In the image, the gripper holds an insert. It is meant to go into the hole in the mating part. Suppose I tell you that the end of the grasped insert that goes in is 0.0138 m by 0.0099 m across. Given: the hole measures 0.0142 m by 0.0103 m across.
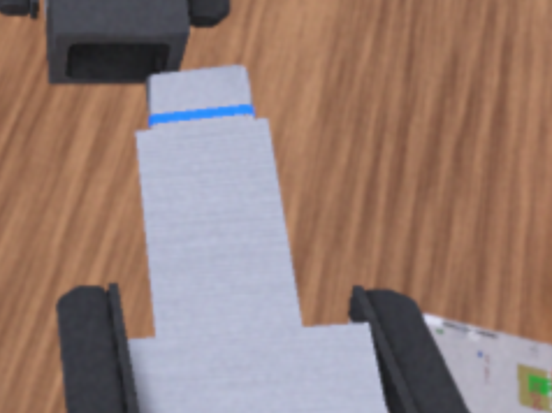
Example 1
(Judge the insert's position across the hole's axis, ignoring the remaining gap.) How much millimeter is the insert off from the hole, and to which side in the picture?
10.7 mm to the right
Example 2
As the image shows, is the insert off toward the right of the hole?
Yes
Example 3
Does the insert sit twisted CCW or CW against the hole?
It sits twisted 14° CCW.
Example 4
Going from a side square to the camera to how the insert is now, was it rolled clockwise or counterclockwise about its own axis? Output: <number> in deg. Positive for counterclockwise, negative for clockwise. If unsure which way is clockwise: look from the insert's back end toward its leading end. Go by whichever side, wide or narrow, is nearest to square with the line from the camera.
2
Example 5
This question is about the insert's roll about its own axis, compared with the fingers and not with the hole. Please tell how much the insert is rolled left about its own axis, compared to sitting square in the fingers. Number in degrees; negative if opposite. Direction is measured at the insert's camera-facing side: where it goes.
15
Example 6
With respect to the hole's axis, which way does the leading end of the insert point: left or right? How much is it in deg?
0 degrees
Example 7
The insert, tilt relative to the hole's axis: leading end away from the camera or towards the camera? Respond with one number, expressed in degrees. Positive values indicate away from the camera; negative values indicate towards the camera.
-2
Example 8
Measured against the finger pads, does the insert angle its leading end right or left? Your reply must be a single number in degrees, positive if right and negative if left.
-1
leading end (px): [197, 84]
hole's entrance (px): [117, 61]
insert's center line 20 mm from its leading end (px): [216, 229]
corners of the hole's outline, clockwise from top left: [69, 43], [172, 42], [162, 78], [64, 78]
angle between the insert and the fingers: 32 degrees
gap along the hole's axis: 4.2 mm
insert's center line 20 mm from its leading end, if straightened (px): [216, 226]
